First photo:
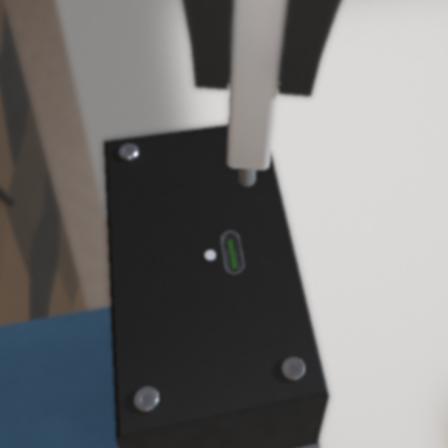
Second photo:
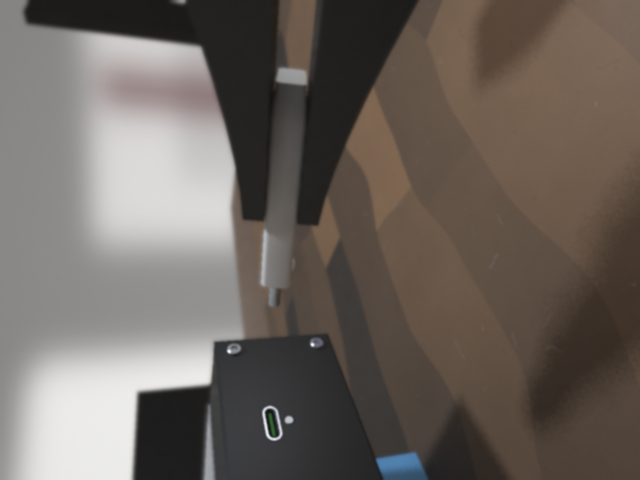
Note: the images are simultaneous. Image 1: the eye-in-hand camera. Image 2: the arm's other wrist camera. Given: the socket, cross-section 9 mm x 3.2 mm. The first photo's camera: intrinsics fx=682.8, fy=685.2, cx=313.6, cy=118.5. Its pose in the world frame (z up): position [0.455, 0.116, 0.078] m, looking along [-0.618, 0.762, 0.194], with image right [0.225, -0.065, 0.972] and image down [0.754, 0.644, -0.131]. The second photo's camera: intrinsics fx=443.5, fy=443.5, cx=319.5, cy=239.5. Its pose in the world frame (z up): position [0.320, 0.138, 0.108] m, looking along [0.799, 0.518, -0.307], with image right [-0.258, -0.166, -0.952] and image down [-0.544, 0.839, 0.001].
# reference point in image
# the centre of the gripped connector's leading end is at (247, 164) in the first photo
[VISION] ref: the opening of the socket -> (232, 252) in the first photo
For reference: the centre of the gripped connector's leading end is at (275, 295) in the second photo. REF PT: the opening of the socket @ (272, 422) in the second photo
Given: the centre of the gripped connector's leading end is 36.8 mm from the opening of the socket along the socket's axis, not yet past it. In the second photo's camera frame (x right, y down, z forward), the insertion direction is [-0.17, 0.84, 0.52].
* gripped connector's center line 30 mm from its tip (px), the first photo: (259, 13)
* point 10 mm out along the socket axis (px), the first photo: (230, 225)
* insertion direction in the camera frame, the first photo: [-0.07, 0.64, 0.76]
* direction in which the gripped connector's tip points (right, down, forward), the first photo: [-0.12, 0.65, 0.75]
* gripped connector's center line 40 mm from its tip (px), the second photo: (288, 117)
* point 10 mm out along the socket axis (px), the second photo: (276, 397)
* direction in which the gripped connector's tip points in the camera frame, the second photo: [-0.11, 0.84, 0.54]
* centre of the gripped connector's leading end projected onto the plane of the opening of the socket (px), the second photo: (259, 403)
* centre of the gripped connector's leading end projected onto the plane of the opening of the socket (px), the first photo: (249, 278)
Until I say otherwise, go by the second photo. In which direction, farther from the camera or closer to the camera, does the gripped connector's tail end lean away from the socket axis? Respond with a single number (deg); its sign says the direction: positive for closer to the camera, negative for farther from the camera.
1
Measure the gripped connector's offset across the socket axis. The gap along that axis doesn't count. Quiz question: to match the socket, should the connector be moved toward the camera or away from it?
Toward it
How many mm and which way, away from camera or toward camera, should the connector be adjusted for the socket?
5.2 mm toward the camera.
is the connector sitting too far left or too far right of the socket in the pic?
too far left
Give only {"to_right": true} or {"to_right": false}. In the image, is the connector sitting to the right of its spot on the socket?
{"to_right": false}
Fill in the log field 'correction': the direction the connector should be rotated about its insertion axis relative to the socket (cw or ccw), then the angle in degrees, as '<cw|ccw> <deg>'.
ccw 13
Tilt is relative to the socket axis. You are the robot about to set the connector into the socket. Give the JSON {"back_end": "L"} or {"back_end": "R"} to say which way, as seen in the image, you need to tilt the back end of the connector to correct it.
{"back_end": "R"}
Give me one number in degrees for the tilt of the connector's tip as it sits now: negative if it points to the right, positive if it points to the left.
-3°
